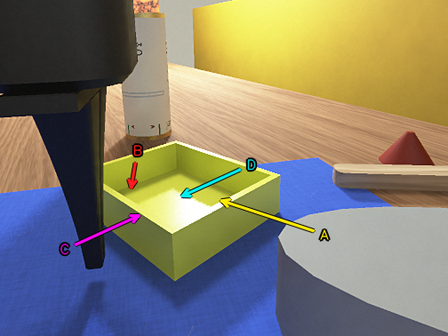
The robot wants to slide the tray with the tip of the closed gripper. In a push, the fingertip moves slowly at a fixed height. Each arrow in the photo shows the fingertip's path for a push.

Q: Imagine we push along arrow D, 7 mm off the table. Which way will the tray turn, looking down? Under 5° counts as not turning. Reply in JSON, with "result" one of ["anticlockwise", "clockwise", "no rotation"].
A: {"result": "no rotation"}

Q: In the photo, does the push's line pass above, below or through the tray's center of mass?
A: Through it

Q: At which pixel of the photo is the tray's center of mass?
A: [176, 197]

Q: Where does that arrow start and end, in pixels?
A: From [239, 169] to [182, 195]
